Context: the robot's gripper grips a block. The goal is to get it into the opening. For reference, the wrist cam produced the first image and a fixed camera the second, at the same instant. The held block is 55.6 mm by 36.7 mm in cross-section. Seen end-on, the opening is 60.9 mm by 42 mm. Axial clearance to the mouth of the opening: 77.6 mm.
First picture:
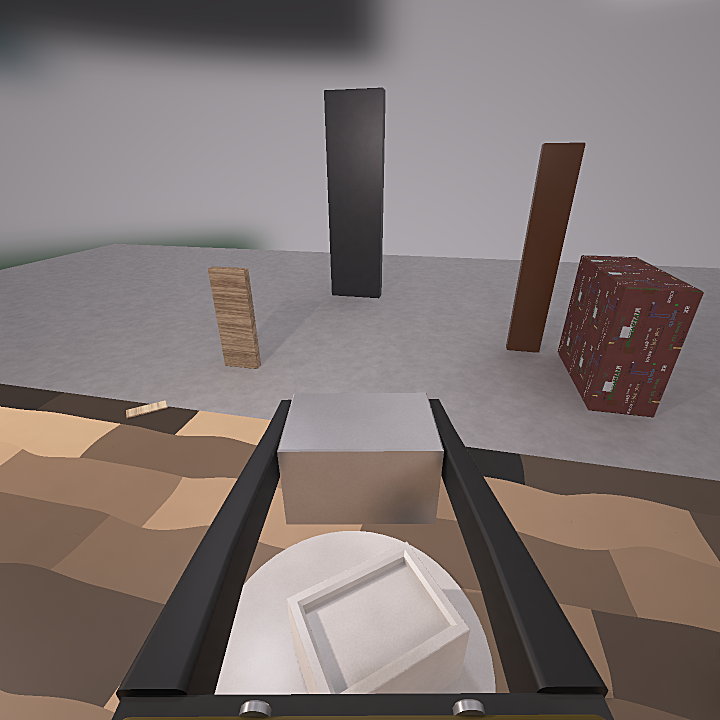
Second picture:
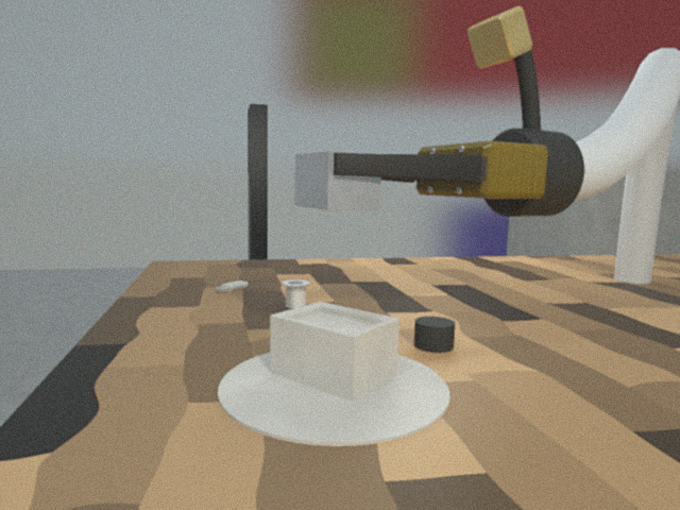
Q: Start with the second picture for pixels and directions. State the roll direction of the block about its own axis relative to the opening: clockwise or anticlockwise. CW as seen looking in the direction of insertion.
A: clockwise
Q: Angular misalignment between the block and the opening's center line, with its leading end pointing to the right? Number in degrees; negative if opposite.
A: 0
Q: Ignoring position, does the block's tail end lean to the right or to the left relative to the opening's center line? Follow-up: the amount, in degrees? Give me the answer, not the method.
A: 0 degrees
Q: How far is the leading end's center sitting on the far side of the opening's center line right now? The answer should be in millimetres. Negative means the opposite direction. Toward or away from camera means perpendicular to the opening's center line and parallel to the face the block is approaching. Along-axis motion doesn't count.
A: -8
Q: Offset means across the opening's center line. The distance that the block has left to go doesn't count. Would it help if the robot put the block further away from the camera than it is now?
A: Yes
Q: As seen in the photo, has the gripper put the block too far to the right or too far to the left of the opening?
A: It has put it too far to the left.
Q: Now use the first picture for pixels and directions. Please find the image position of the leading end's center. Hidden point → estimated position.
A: [360, 488]
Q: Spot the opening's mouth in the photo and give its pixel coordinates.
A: [375, 613]
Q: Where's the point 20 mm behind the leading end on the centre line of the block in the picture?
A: [360, 450]
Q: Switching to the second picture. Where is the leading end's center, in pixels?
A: [335, 207]
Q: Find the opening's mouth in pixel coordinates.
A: [334, 316]
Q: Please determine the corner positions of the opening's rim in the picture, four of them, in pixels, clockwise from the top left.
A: [283, 315], [320, 304], [387, 318], [352, 332]
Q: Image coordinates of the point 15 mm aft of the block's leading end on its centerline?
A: [335, 185]
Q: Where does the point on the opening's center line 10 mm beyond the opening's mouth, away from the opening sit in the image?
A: [335, 303]
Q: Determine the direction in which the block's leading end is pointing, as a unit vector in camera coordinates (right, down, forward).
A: [-0.02, 0.99, 0.15]
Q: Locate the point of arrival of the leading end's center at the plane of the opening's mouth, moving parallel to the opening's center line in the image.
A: [332, 319]
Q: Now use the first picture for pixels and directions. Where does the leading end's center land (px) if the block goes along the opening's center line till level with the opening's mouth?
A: [361, 603]
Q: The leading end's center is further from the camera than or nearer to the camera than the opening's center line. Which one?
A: further
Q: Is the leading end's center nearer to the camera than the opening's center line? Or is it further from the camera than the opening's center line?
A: further
